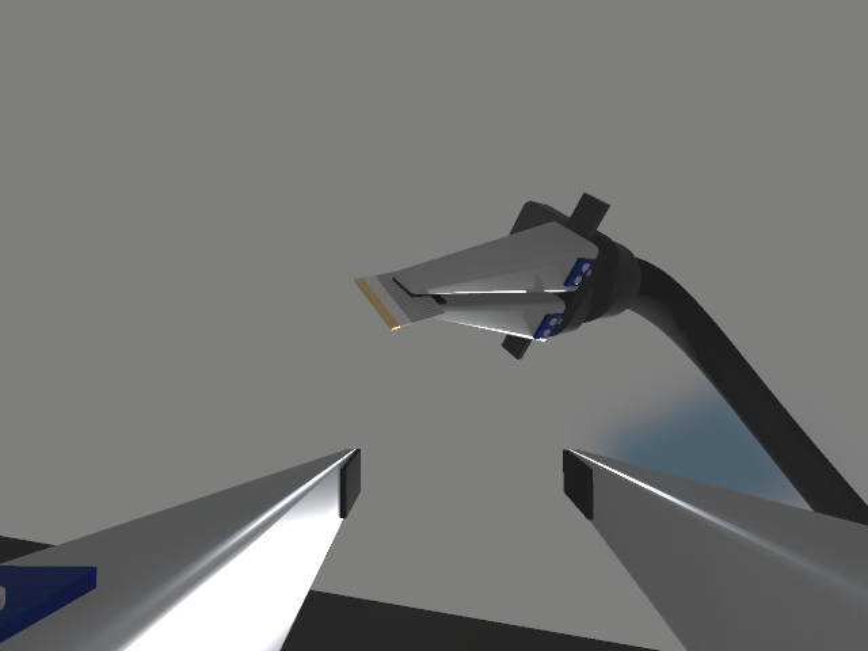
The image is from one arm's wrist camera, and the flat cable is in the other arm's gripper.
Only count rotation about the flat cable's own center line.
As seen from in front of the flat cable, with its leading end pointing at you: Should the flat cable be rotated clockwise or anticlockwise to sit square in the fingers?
Anticlockwise
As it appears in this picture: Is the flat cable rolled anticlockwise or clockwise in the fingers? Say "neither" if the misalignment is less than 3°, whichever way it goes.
Clockwise
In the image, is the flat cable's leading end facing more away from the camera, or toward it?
Toward
